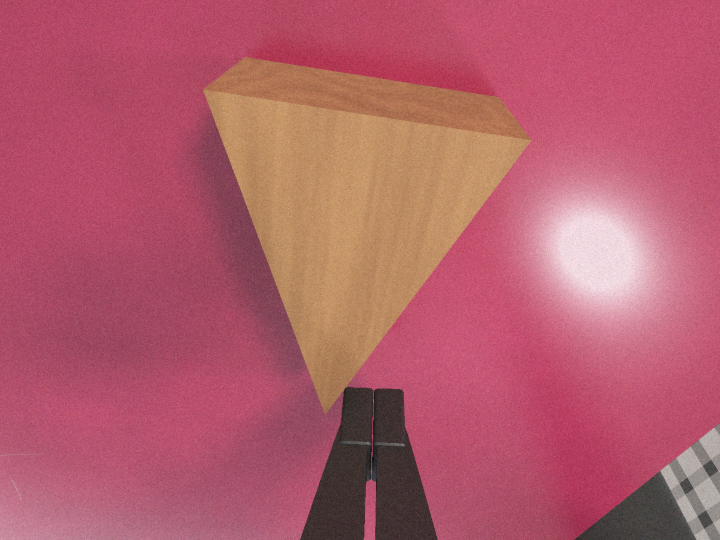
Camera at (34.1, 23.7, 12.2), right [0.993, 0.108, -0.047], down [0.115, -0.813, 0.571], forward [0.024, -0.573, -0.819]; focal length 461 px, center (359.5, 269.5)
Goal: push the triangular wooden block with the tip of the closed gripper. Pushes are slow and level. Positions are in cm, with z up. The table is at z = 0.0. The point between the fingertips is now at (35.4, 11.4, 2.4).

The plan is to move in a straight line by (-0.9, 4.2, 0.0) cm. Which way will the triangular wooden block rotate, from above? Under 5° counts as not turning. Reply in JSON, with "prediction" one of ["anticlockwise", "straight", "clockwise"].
{"prediction": "clockwise"}

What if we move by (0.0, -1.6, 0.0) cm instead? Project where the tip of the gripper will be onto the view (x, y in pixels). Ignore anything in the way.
(367, 436)

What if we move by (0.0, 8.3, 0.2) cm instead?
(420, 171)

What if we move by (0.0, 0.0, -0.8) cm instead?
(373, 387)

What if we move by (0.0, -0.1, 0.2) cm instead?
(372, 415)

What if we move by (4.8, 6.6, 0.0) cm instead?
(599, 255)

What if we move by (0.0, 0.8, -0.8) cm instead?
(376, 373)
